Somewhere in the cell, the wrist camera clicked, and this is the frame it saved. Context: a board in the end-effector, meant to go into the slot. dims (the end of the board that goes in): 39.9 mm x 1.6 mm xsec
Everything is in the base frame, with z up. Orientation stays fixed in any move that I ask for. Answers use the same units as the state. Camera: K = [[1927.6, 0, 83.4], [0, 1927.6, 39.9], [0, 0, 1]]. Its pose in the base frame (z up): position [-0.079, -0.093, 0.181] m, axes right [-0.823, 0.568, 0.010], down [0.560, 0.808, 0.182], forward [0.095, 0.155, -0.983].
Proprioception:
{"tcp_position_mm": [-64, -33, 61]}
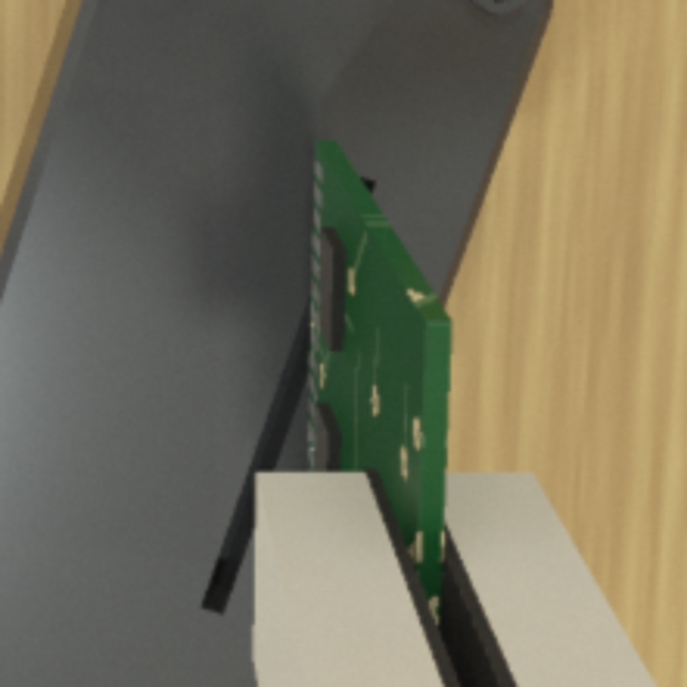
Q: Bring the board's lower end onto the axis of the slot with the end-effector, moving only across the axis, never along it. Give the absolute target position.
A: [-60, -31, 61]
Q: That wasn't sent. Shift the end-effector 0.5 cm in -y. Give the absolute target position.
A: [-64, -38, 61]
